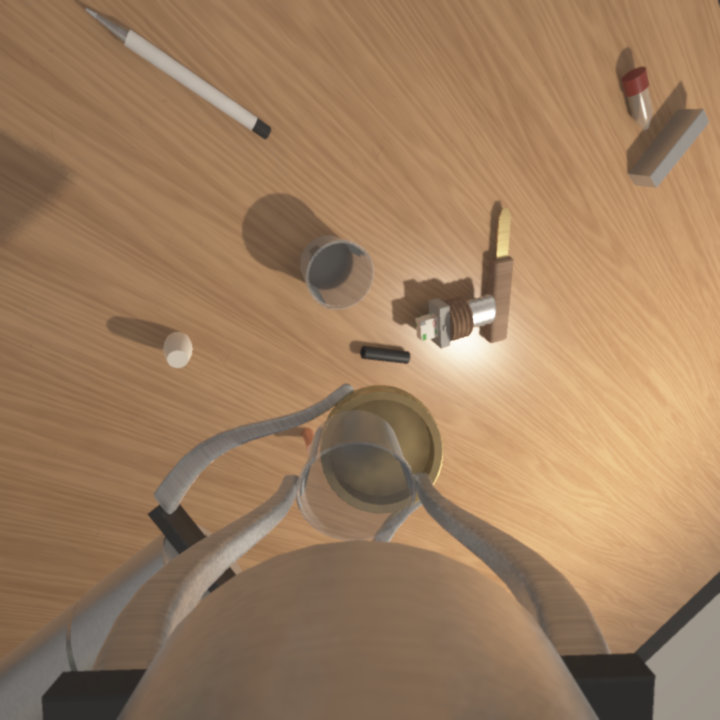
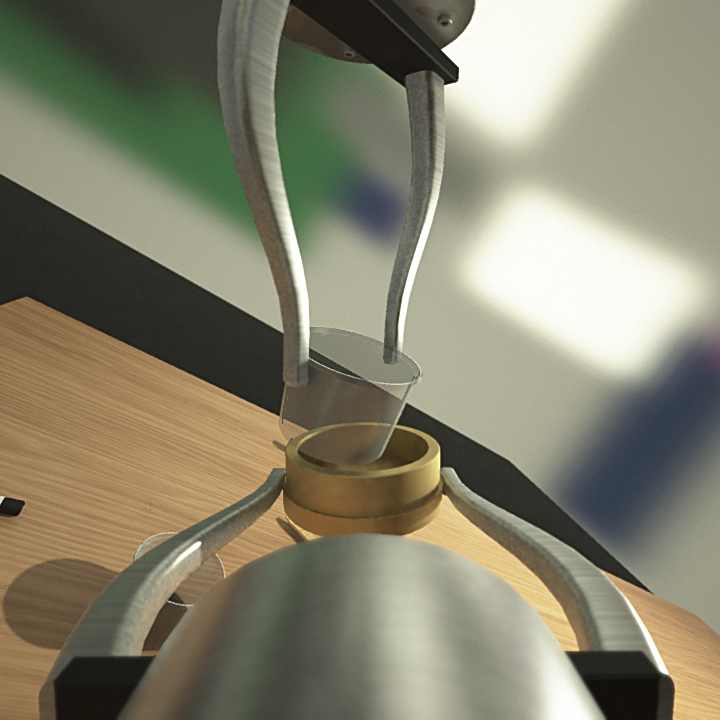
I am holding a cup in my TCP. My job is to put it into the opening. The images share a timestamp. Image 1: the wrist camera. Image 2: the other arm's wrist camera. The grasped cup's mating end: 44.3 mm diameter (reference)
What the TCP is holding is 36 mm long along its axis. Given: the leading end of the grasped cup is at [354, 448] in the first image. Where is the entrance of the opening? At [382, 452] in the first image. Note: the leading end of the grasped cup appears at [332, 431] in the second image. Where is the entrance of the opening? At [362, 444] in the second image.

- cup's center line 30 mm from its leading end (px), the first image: [356, 485]
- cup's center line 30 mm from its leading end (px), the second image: [353, 366]
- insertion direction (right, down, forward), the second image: [0.00, 0.99, 0.15]
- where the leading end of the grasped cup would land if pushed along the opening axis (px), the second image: [333, 452]
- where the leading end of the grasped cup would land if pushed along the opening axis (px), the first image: [354, 444]
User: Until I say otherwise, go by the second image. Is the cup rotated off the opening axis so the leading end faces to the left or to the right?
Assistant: left
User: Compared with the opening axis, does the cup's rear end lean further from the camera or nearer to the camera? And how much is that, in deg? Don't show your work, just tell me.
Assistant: nearer, 12.0 degrees
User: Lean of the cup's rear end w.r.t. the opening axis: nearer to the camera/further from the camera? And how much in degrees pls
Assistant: nearer, 12.0 degrees
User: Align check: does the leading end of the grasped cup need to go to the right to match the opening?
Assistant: yes
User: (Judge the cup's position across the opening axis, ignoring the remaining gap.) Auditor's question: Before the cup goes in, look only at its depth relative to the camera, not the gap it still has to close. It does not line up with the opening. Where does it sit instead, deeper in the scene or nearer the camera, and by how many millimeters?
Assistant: Nearer the camera, 8.6 mm
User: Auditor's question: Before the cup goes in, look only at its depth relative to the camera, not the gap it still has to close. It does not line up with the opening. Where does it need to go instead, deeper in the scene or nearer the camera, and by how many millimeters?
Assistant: Deeper in the scene, 8.6 mm
